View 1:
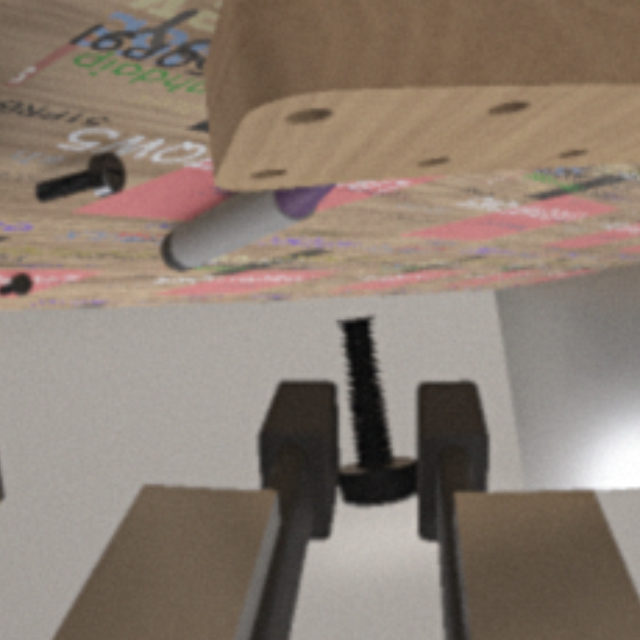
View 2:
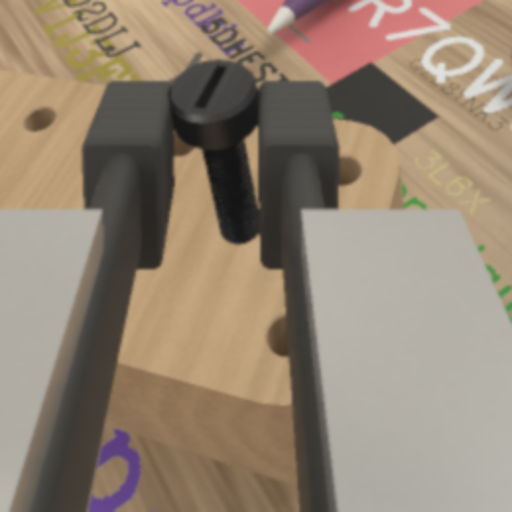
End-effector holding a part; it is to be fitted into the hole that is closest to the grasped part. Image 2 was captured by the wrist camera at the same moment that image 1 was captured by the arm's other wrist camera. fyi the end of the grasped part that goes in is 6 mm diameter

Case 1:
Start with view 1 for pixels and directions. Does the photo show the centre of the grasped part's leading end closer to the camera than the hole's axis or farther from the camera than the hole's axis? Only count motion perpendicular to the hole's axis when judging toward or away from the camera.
Closer
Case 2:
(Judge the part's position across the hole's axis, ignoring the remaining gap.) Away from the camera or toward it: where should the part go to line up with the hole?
Away from it
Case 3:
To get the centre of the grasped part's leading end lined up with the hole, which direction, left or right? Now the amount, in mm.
Left, 3 mm
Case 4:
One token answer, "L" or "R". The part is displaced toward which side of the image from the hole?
R
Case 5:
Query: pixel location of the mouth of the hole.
(309, 117)
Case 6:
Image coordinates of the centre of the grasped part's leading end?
(355, 318)
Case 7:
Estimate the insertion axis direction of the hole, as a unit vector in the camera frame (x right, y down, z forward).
[-0.15, -0.98, 0.14]
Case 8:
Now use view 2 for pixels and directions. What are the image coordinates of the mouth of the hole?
(288, 334)
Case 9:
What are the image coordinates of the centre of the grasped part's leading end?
(240, 228)
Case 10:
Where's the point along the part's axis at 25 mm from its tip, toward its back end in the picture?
(212, 95)
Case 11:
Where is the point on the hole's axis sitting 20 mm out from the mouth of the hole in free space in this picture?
(271, 256)
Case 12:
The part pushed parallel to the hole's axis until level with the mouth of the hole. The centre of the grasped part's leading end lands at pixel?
(272, 359)
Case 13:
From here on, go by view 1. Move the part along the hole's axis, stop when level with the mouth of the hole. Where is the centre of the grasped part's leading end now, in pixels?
(325, 106)
